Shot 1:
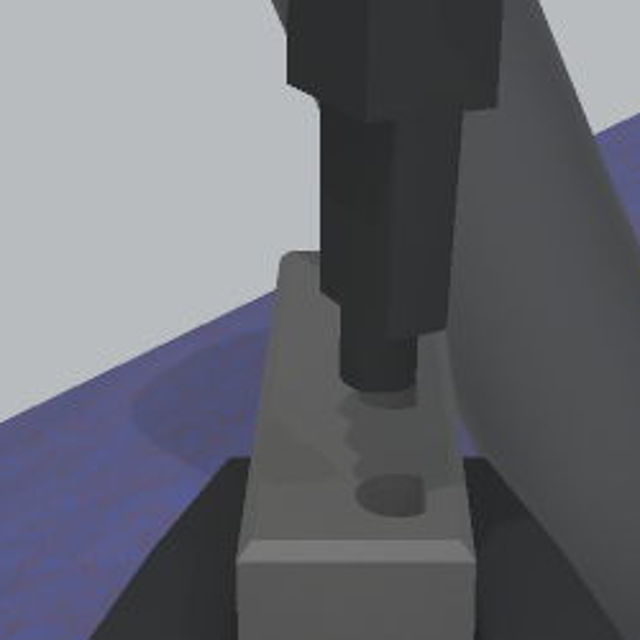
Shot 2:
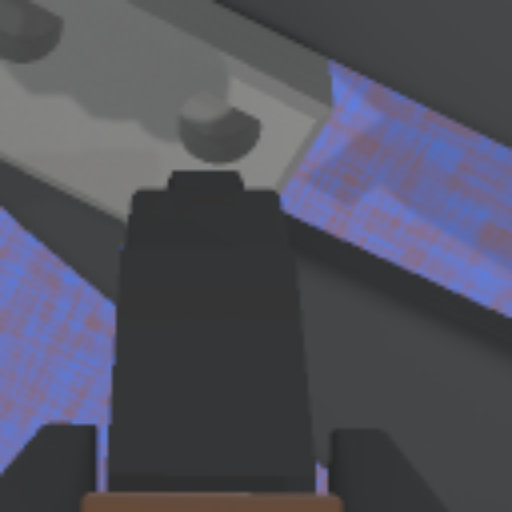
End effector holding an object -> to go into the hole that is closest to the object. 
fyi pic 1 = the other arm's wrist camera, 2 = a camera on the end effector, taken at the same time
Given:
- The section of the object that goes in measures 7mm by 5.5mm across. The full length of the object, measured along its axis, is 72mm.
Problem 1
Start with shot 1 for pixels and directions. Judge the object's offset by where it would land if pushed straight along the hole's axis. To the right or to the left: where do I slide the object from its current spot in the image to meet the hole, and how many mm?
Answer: To the right, 1.7 mm
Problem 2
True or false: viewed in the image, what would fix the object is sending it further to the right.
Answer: True
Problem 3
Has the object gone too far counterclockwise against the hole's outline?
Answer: Yes
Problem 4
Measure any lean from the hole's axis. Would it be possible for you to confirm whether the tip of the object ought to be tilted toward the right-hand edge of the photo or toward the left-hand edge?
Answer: It ought to be tilted toward the right-hand edge.
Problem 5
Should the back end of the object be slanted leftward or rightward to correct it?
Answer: It should be slanted leftward.
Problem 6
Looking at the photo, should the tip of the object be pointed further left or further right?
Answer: It should be pointed further right.
